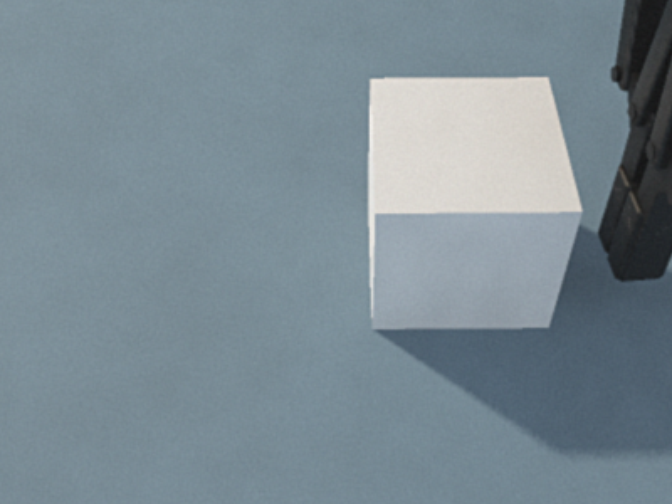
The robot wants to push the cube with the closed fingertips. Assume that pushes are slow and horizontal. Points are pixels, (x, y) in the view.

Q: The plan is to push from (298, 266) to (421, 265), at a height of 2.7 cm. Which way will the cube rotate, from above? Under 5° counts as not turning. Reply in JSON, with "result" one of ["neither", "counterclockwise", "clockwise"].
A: {"result": "counterclockwise"}
